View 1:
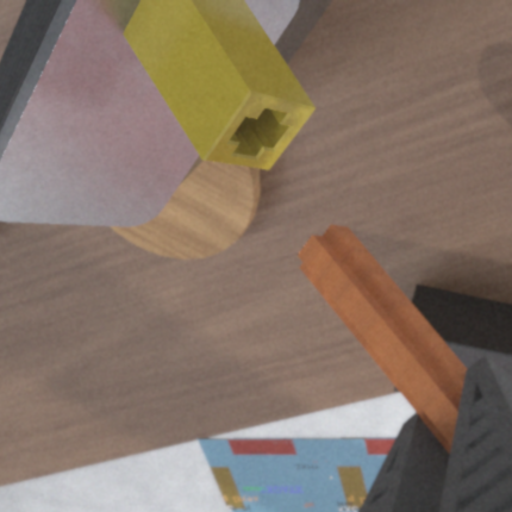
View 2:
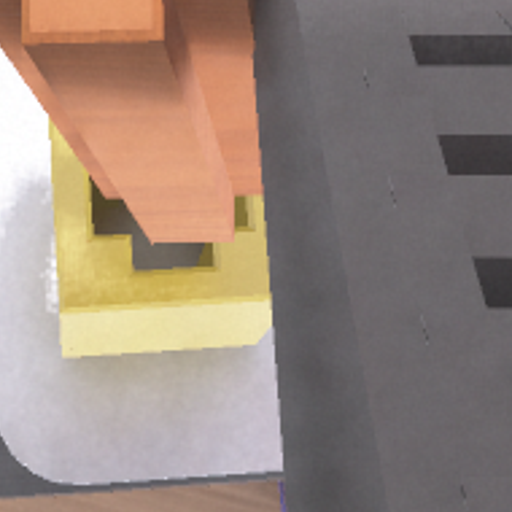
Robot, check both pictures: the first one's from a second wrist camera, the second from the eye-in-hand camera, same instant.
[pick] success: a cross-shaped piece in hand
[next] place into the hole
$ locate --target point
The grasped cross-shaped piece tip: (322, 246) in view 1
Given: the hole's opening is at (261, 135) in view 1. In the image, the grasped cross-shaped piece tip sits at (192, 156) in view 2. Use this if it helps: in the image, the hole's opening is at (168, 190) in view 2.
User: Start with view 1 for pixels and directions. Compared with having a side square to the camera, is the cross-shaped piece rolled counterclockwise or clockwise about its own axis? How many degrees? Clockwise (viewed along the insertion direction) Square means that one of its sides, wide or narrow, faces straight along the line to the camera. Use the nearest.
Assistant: 26.1° counterclockwise
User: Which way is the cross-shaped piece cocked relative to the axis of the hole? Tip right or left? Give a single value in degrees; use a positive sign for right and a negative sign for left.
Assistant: -6.1
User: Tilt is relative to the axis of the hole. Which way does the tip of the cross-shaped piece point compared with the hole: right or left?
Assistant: Left
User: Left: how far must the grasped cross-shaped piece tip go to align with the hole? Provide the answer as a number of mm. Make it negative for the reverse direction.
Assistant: -2
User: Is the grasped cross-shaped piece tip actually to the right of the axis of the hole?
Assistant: No
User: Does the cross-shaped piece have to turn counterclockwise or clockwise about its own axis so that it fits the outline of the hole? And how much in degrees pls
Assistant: 4.1° counterclockwise
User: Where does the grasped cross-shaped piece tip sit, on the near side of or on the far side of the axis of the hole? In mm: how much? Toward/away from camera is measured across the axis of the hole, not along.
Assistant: 2 mm to the near side
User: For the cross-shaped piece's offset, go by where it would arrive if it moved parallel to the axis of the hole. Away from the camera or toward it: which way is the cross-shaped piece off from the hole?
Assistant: toward
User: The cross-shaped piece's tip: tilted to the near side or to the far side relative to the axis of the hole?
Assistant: Far side
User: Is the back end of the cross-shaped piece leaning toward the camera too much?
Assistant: Yes
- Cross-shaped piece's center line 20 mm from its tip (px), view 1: (387, 324)
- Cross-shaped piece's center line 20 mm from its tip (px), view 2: (165, 85)
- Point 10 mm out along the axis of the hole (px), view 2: (174, 163)
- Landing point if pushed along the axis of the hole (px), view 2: (171, 229)
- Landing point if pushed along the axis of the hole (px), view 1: (249, 132)
